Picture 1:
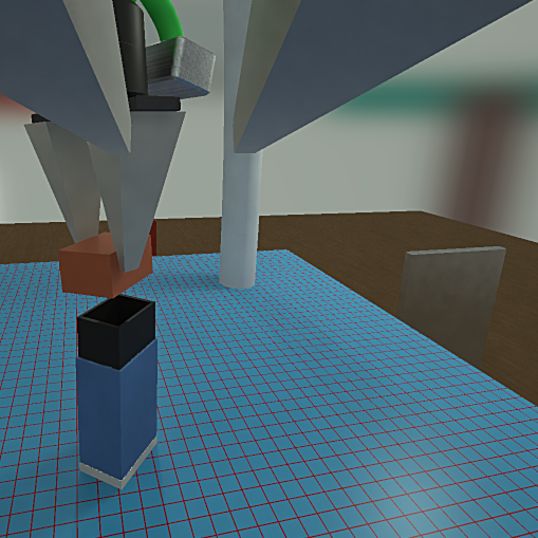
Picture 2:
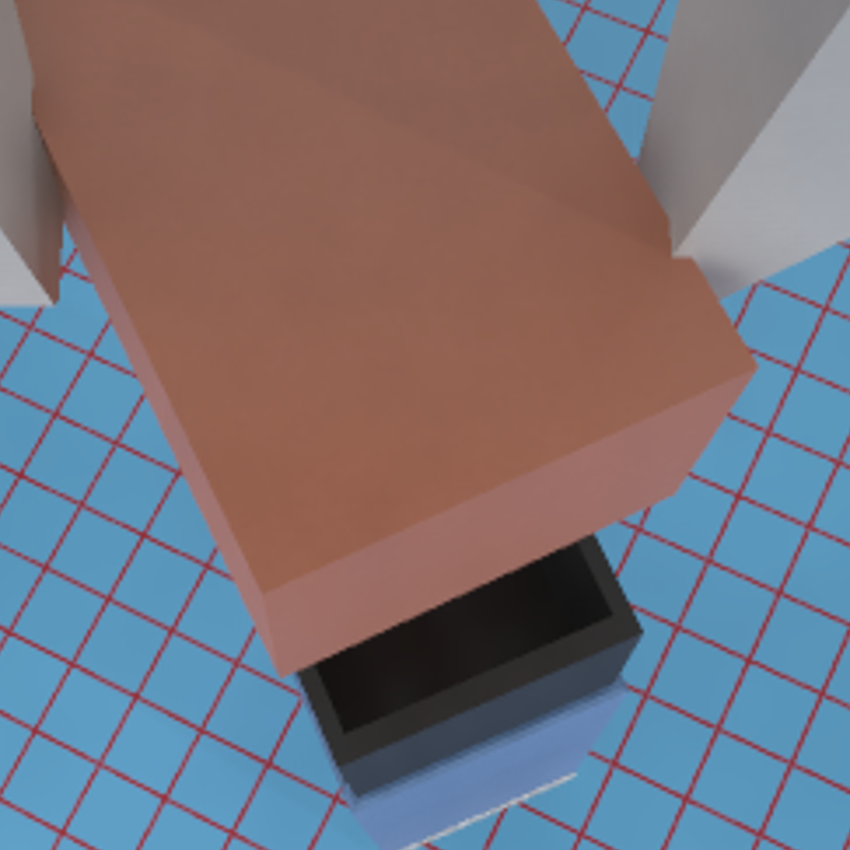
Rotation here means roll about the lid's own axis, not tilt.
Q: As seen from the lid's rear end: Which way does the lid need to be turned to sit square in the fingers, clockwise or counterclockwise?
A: Clockwise
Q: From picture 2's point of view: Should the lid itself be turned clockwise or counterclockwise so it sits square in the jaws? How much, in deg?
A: Clockwise, 26°
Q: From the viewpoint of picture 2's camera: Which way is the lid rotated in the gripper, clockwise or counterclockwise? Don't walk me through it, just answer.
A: Counterclockwise
